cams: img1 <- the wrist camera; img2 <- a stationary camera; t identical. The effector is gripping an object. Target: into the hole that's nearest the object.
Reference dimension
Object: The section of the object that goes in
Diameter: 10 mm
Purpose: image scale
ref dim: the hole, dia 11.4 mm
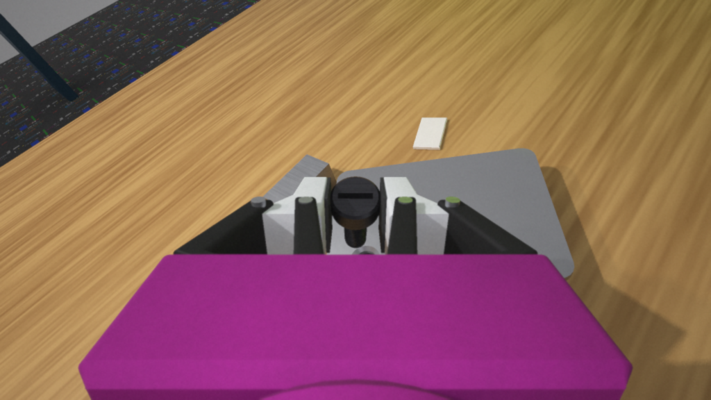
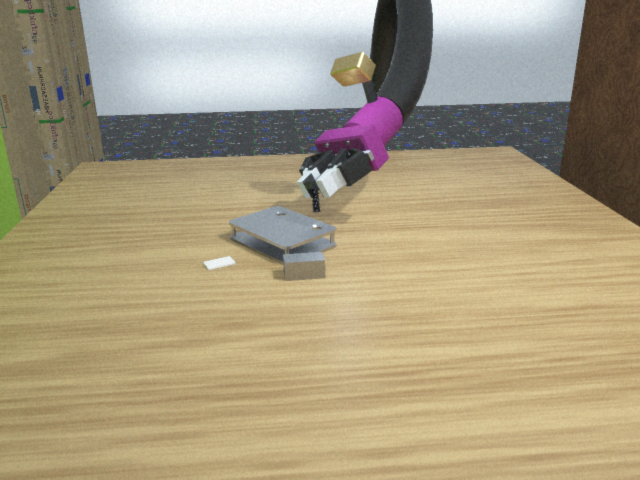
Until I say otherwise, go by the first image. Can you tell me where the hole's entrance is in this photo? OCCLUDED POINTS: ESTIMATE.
(364, 258)
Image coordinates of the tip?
(355, 238)
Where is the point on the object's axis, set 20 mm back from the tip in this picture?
(355, 217)
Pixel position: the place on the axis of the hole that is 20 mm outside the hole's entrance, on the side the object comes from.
(354, 235)
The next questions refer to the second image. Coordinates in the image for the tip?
(316, 212)
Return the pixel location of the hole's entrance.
(316, 227)
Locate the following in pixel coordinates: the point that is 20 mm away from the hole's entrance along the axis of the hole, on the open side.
(316, 210)
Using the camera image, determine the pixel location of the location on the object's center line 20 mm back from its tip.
(315, 194)
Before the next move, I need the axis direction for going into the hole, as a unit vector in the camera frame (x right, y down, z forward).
[0.01, 0.92, 0.39]
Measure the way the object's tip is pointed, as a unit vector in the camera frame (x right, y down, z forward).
[0.08, 0.99, 0.11]
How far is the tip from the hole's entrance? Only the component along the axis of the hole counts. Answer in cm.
1.84 cm
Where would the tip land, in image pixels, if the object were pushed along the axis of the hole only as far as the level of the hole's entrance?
(316, 227)
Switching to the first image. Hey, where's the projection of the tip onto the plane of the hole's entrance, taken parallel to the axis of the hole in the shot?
(364, 259)
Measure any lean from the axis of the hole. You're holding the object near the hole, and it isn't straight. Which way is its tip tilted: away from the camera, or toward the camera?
away
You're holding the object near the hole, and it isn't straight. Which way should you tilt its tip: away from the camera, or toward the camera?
toward
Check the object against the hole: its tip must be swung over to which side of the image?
Right
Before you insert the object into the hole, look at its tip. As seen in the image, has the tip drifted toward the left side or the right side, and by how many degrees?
The left side, 10 degrees
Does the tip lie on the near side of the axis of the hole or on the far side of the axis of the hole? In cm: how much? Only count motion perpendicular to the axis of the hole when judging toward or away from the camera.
0.05 cm to the near side
